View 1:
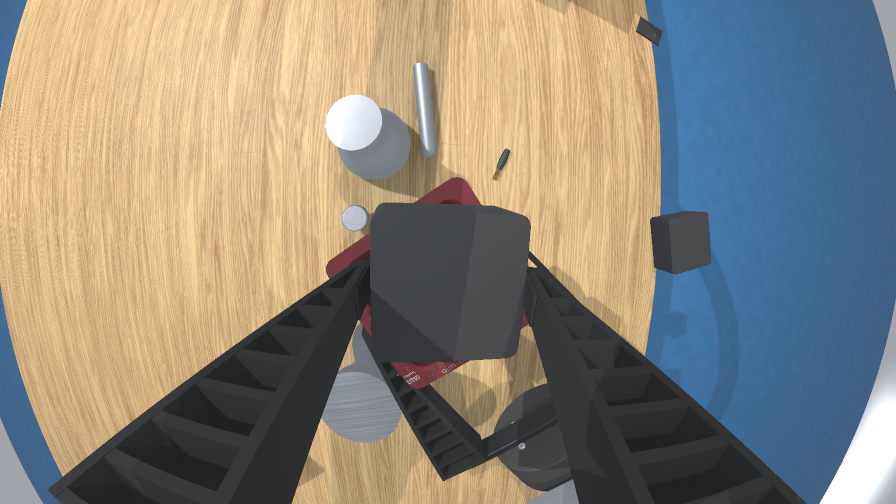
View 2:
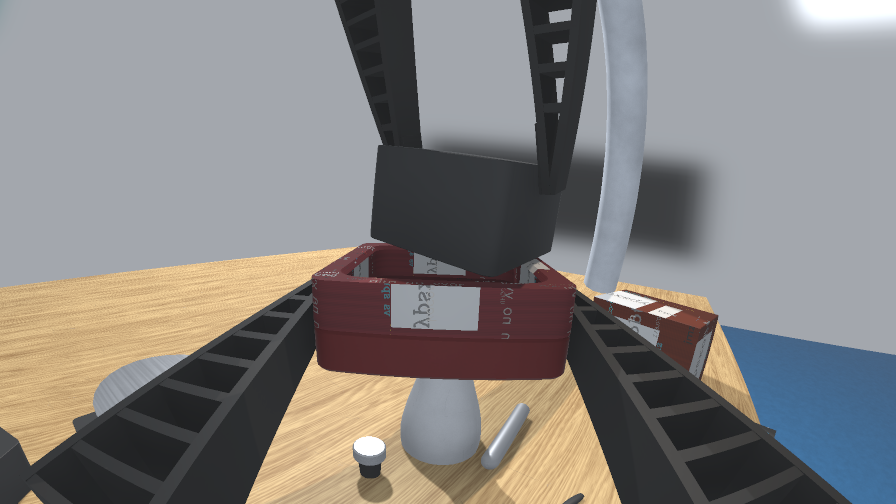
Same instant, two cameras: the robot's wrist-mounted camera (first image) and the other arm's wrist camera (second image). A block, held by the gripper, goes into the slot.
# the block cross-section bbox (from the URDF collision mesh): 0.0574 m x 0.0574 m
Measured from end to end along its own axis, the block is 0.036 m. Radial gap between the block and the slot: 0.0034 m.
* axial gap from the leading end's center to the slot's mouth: 5.3 mm
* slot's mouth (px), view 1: (435, 290)

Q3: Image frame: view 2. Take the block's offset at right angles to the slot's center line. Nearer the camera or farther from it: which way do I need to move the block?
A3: Nearer the camera.

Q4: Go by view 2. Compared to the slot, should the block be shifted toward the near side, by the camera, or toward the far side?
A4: Toward the near side, 10.2 mm.
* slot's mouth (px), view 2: (444, 259)
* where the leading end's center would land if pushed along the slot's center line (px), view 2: (464, 256)
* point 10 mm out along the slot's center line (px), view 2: (445, 234)

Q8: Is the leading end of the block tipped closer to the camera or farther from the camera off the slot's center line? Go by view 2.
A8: farther

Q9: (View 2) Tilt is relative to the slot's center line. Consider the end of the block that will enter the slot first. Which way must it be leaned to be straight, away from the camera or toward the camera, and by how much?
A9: Toward the camera, 6.9°
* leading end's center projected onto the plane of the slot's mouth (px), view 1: (438, 264)
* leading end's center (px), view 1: (437, 266)
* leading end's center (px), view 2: (465, 243)

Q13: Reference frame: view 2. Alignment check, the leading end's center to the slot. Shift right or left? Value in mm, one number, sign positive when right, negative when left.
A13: -7.8

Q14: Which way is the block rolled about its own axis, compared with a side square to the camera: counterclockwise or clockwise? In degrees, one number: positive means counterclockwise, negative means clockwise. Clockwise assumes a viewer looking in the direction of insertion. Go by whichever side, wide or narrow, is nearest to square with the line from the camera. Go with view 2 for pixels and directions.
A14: -31.4

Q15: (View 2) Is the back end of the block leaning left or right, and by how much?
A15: Right, 4.9°

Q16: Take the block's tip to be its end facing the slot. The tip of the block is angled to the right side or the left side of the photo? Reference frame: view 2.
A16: It is angled to the left side.
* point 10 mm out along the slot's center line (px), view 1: (435, 296)
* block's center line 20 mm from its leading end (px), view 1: (444, 279)
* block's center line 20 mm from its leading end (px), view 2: (471, 195)

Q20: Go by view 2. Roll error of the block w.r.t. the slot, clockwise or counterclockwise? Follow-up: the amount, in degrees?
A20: 35.5° clockwise

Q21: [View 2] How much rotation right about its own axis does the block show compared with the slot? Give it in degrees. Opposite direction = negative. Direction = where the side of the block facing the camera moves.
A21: -35.5
